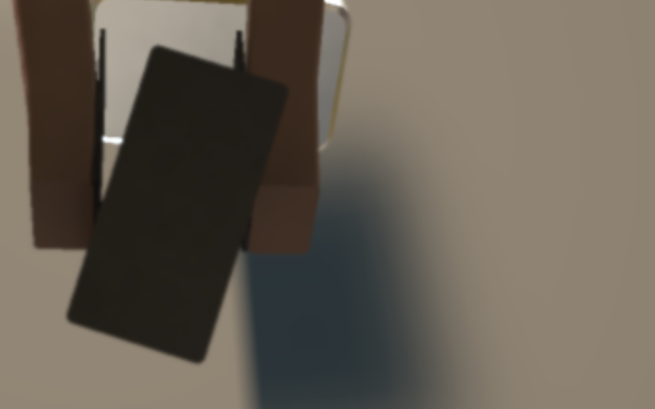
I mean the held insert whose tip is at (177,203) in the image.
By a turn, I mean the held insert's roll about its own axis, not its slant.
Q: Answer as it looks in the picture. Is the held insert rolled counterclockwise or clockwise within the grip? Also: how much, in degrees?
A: clockwise, 17°

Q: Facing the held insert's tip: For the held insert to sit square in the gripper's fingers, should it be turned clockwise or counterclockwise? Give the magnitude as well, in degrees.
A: counterclockwise, 17°

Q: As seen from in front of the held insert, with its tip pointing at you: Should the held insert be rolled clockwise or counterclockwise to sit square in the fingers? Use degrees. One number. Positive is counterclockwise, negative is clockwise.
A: 17
